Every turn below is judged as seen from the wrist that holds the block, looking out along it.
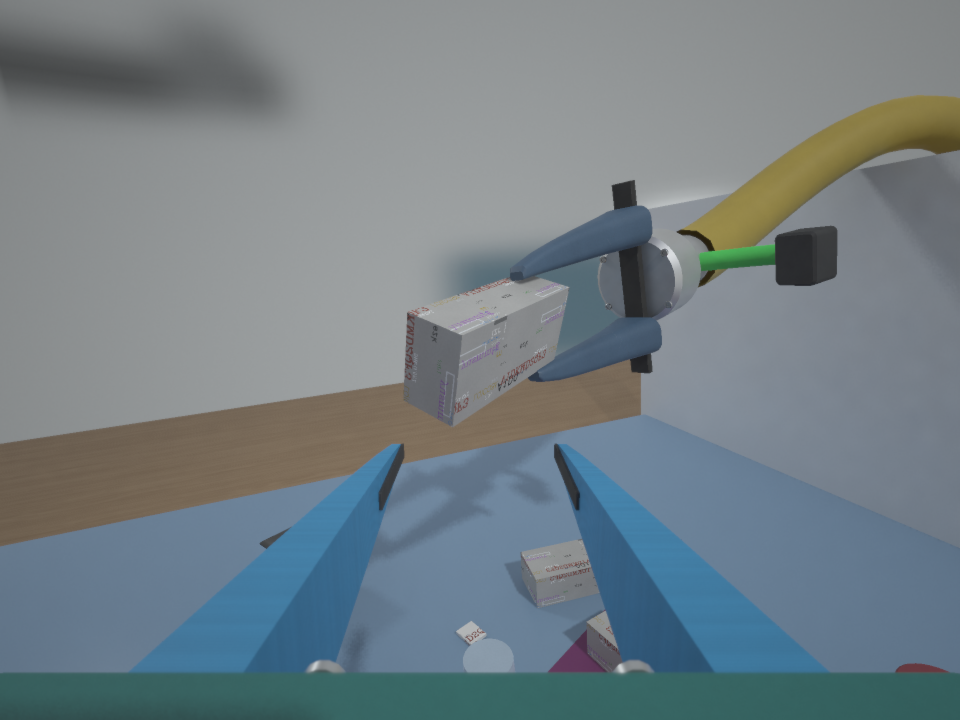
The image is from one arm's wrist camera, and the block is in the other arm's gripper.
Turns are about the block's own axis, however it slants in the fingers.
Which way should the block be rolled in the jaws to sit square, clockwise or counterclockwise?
Clockwise

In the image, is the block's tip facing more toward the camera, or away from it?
Toward
